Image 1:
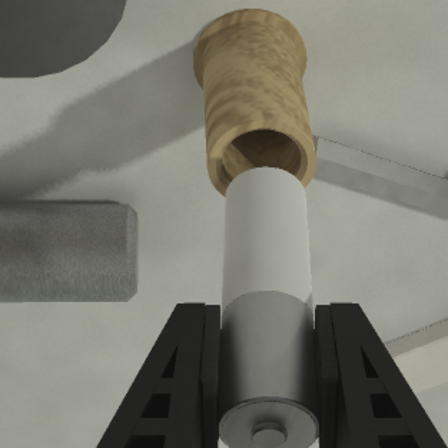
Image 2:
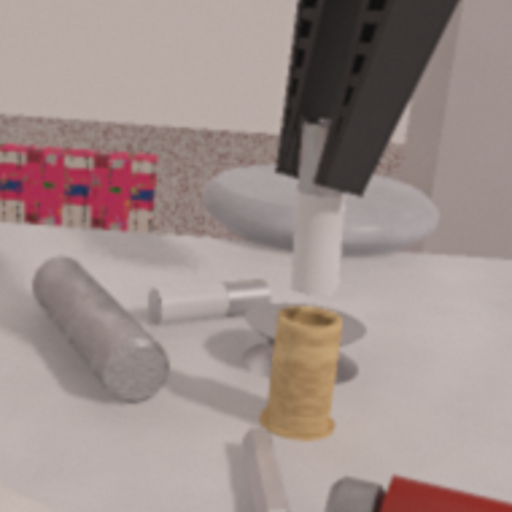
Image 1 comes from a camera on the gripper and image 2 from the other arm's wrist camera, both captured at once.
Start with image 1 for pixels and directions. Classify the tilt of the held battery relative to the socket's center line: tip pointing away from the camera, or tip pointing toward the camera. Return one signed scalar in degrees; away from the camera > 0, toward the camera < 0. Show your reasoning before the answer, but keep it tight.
If it were straight, the held battery would be seen about 40° from end-on
It's seen about 40° from end-on
Its back end leans 40 - 40 = 0°
=> 0
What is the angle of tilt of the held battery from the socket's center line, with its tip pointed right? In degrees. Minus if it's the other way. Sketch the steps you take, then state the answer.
Tip at [265, 197]
50 mm back along its center line: [269, 431]
If it were straight, that would be at [292, 430]
The difference has a component of 23.5 px left
At about 7.25 px/mm, that's 23.5 / 7.25 = 3.2 mm
Its back end leans asin(3.2 / 50) = 4° that way, so its tip points right
=> 4
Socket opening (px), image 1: [261, 165]
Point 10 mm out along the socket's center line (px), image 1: [266, 200]
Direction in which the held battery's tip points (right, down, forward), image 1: [0.00, -0.66, 0.75]
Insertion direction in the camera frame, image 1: [-0.07, -0.66, 0.75]
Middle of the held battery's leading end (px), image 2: [313, 288]
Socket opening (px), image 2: [310, 316]
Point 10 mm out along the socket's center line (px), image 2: [313, 286]
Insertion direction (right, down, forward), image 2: [-0.07, 0.94, 0.34]
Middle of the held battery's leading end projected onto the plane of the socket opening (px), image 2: [310, 316]
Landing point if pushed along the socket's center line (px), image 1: [261, 165]
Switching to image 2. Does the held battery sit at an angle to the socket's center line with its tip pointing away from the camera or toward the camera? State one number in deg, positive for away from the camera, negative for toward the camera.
-3
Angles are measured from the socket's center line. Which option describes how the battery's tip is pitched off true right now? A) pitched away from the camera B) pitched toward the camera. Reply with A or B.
B
